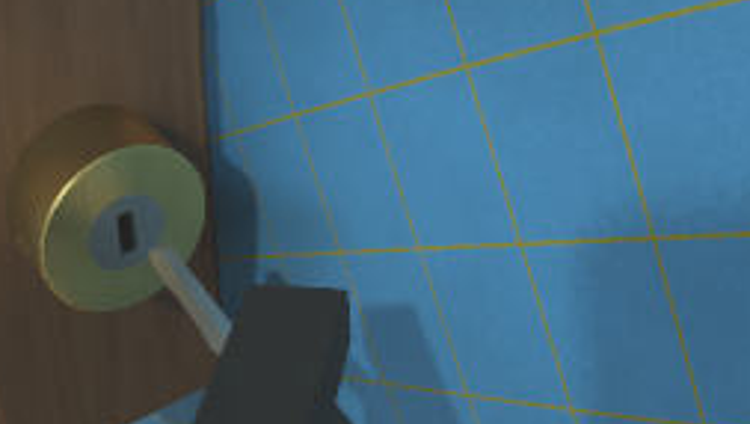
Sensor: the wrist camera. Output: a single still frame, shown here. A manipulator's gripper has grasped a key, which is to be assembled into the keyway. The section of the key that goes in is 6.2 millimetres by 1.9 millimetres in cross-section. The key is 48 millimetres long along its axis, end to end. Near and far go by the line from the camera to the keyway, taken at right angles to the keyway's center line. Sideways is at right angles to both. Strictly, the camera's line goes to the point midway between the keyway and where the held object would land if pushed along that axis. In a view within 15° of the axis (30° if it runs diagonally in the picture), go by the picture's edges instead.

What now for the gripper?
Swing the key's rear end 4.1° toward the top of the picture and 8.2° toward the viewer, pivoting on its tip. Shift the key 1.2 mm toward the bottom of the picture and 0.7 mm toward the viewer. Then guide it straight in.
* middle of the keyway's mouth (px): (126, 232)
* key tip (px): (155, 252)
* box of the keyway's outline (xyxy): [116, 209, 137, 254]
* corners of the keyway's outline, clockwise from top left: (116, 216), (131, 209), (137, 248), (122, 254)
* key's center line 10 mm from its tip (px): (191, 299)
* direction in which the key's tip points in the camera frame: [-0.68, -0.63, 0.39]

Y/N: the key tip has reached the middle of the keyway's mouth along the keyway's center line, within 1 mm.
no
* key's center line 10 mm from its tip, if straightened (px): (191, 290)
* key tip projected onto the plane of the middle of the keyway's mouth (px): (135, 229)
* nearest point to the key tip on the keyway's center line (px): (146, 255)
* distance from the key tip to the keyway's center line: 1.4 mm
